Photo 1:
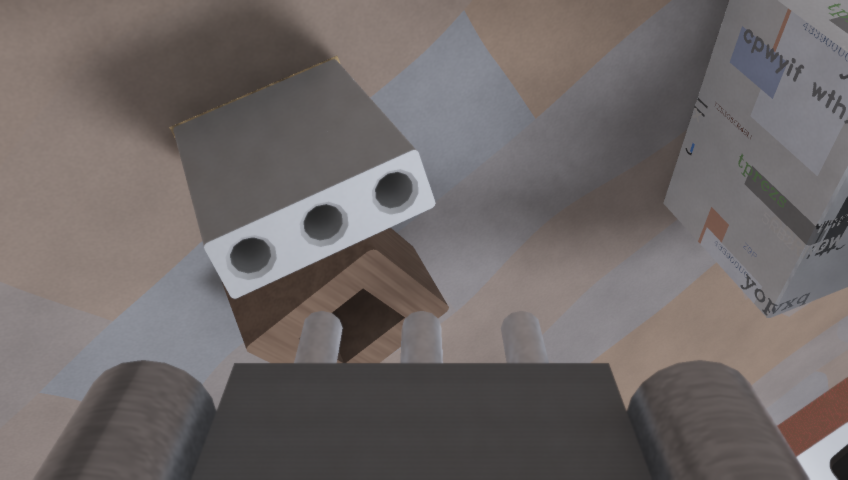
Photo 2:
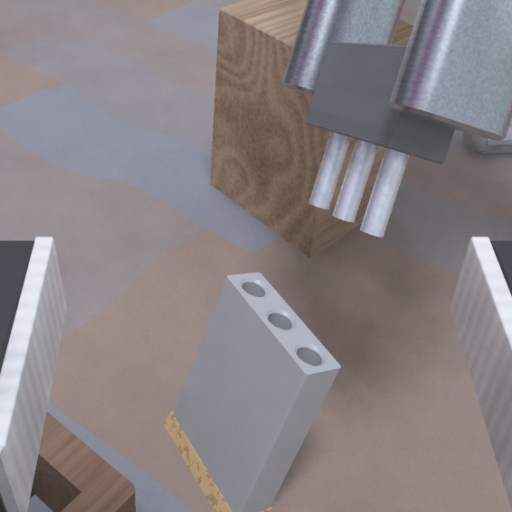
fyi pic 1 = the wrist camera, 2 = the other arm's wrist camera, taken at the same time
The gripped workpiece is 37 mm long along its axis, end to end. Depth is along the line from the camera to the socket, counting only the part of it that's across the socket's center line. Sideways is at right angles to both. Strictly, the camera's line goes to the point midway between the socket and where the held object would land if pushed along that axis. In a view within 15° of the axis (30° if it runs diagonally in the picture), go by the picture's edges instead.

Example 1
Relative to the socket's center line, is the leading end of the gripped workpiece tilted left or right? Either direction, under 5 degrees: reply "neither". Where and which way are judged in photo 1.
Right
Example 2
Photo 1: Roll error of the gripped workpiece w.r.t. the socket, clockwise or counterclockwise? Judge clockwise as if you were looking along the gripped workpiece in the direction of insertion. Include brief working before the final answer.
Across its leading end, its midline runs from x=304, y=327 to x=538, y=327
Matched to the socket, that would run from x=312, y=358 to x=534, y=295
So it's rolled about 18° clockwise
So: Clockwise
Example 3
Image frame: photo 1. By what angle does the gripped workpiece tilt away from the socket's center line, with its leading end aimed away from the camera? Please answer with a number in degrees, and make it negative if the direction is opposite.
+13
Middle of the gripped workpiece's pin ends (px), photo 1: x=421, y=327
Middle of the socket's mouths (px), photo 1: x=324, y=224
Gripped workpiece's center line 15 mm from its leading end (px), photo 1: x=421, y=401
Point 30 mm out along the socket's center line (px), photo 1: x=383, y=334
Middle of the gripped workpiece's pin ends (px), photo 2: x=343, y=218
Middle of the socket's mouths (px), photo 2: x=281, y=319
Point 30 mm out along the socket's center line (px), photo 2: x=327, y=215
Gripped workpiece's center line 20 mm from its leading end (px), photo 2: x=371, y=130
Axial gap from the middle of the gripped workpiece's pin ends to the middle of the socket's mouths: 32.1 mm
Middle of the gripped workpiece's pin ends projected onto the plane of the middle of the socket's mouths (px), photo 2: x=291, y=331
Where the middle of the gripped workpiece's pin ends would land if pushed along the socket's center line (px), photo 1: x=350, y=212
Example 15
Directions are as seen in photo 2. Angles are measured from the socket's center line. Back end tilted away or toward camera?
away
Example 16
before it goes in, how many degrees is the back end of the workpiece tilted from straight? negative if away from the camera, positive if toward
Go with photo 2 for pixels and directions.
-19°
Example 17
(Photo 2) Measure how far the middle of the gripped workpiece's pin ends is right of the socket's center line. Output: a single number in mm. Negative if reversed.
+3.4
